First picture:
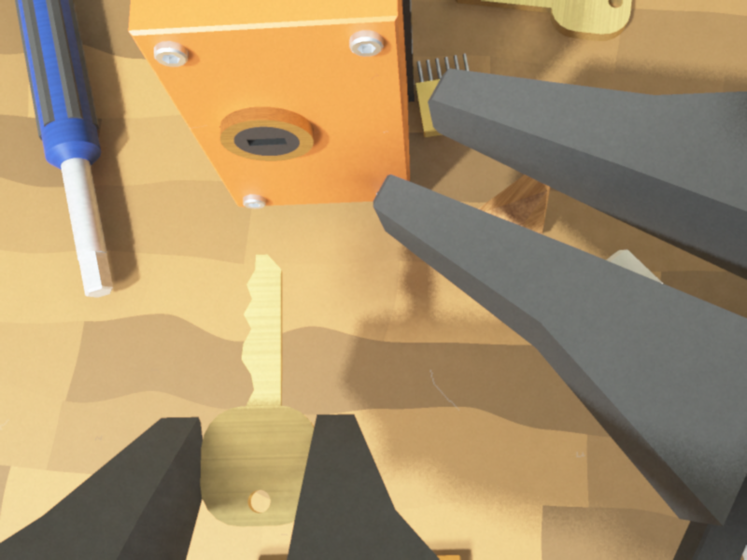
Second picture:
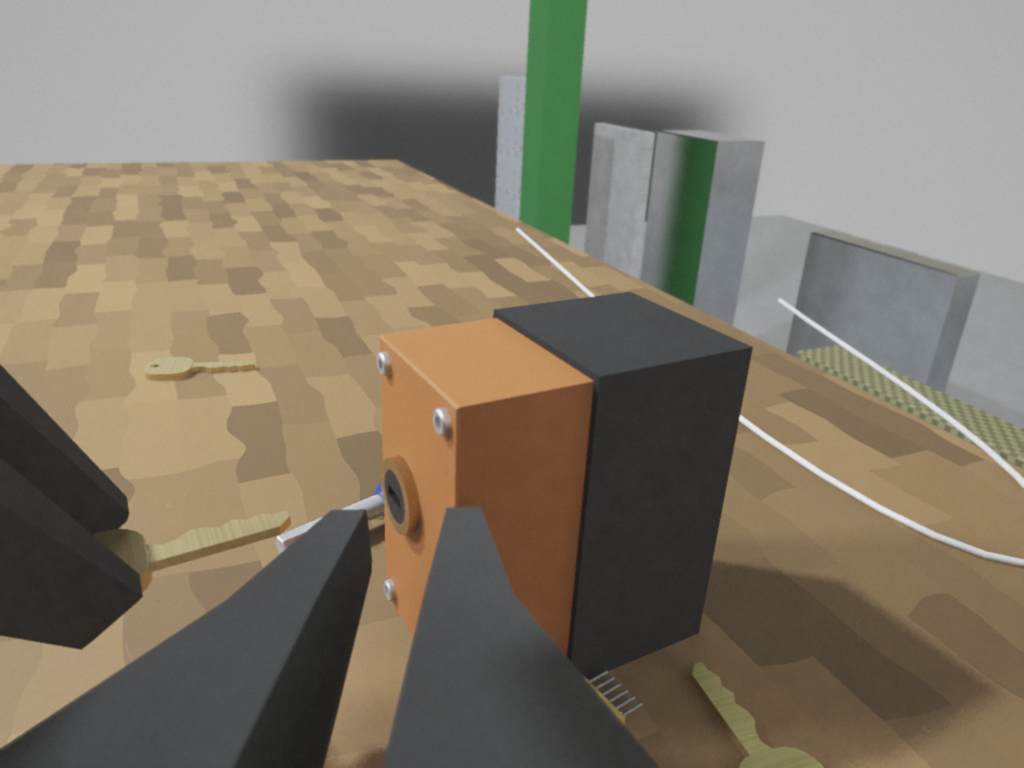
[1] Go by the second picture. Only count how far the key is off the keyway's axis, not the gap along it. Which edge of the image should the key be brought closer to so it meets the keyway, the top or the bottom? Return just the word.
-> bottom
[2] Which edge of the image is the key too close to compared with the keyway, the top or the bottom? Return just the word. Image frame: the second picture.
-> top
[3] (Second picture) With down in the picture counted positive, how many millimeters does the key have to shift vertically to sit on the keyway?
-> 1.1 mm
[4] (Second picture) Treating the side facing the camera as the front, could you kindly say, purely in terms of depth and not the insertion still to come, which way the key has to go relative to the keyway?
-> Toward the back
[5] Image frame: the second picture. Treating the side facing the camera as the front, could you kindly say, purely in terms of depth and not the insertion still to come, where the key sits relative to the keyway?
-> In front of it
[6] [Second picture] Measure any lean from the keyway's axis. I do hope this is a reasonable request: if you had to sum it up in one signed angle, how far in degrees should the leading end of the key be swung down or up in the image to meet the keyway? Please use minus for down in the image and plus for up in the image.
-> -2.0°
